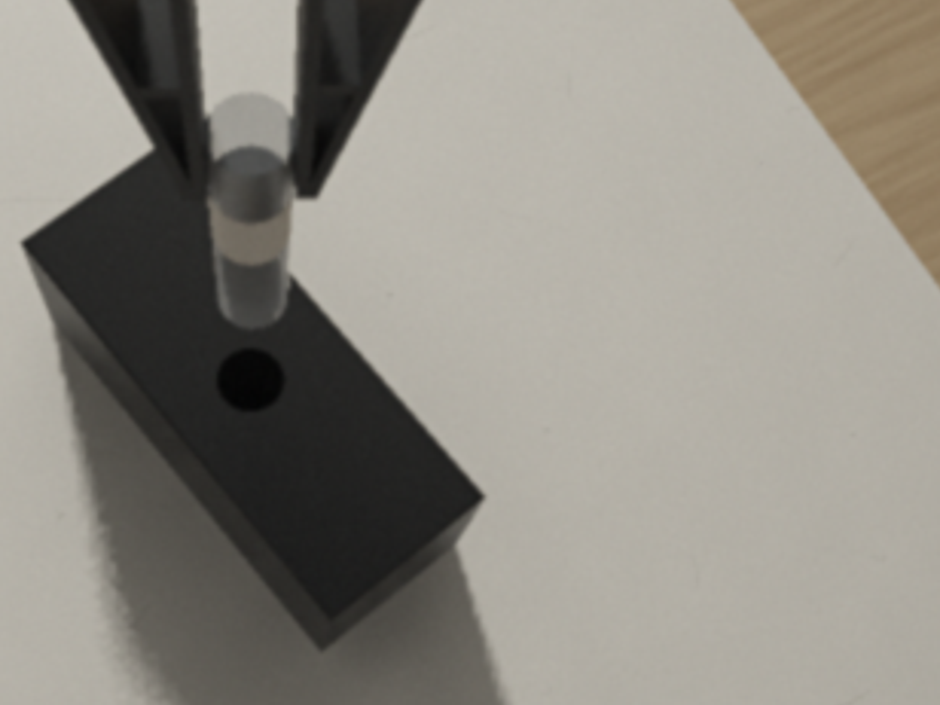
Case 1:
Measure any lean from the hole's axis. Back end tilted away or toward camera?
toward
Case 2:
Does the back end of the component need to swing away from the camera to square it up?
Yes
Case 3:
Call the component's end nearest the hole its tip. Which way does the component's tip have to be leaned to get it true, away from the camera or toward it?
Toward
